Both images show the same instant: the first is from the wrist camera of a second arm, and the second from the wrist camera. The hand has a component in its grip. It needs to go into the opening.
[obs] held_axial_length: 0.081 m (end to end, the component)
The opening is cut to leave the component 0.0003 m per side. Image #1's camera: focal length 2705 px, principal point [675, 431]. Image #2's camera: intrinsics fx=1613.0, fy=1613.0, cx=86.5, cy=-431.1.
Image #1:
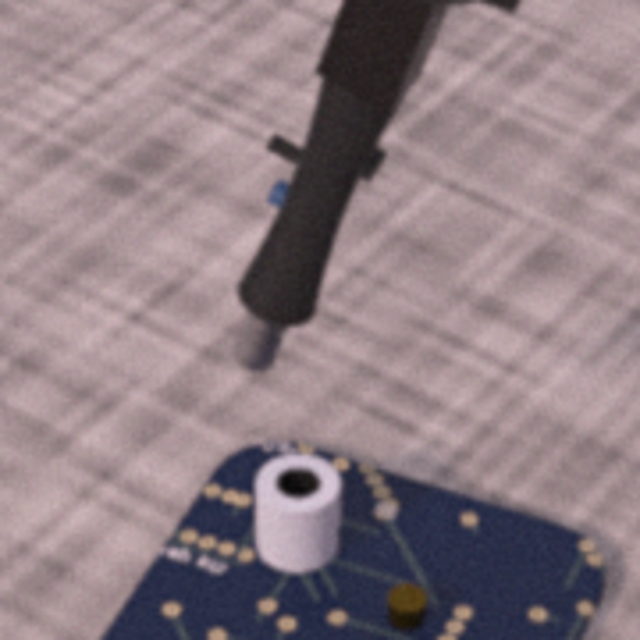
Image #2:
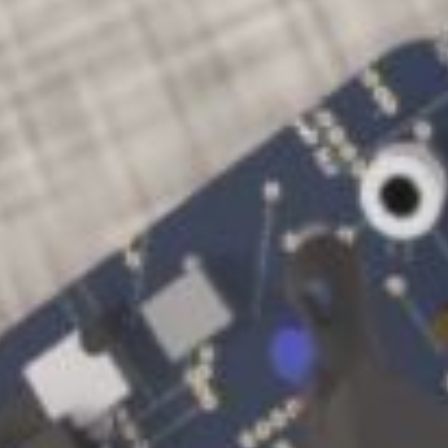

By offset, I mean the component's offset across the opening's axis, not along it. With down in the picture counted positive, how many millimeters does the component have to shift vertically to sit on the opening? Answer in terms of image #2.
-1 mm
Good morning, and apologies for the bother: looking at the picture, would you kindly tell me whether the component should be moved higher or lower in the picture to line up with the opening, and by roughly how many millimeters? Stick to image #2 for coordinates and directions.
Higher, by 1 mm
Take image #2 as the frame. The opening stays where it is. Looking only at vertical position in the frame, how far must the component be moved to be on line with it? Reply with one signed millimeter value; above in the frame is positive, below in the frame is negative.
+1 mm
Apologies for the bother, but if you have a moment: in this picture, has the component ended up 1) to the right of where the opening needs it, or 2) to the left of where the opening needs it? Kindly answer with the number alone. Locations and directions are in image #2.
2
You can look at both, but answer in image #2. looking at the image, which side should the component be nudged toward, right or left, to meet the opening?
right
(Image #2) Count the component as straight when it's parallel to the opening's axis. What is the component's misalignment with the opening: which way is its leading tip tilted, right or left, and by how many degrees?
Left, 14 degrees
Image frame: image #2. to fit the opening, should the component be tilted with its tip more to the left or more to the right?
right
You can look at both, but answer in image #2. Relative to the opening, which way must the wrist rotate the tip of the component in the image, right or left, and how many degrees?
Right, 14 degrees
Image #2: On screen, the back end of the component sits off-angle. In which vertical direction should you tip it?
Up
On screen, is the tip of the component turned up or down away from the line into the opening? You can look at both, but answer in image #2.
up
